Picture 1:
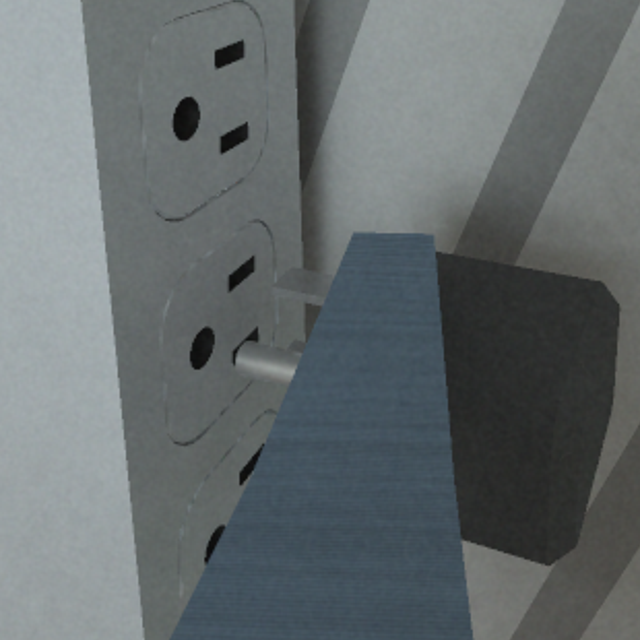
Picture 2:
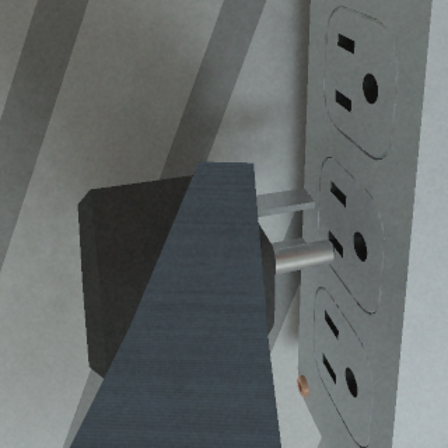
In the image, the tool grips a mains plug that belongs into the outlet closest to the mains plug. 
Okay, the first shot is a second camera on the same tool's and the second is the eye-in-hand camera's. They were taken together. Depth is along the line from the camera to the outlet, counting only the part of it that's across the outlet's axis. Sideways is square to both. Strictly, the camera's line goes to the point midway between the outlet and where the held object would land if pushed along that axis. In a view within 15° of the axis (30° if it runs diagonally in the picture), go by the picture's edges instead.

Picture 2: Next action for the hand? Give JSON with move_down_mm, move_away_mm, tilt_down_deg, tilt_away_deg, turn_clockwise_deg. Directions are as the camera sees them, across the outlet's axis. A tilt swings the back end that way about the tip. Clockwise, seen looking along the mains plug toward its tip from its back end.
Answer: {"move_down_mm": 0.1, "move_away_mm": -0.2, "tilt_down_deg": 0, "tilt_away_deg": 0, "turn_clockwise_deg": 0}
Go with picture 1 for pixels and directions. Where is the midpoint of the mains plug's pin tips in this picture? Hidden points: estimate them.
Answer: (263, 335)
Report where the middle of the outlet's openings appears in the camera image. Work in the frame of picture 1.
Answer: (225, 327)
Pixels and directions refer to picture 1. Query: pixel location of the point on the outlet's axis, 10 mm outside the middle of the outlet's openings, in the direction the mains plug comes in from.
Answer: (283, 341)
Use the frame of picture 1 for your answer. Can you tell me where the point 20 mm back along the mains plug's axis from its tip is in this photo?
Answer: (388, 364)
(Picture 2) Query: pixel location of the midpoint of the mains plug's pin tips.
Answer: (319, 235)
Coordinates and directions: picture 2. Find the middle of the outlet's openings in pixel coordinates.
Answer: (347, 231)
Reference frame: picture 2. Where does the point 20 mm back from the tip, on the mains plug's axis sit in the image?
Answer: (230, 251)
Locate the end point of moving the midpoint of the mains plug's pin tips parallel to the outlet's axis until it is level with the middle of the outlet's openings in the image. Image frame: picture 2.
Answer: (346, 230)
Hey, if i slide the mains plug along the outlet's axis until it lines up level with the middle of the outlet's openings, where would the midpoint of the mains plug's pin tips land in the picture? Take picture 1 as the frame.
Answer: (226, 326)
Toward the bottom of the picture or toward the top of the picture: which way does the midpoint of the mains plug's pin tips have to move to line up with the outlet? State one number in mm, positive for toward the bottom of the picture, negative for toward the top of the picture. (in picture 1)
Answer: 0.2
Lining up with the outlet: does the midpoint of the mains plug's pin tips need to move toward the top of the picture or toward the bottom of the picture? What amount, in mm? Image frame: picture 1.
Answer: 0.2 mm down
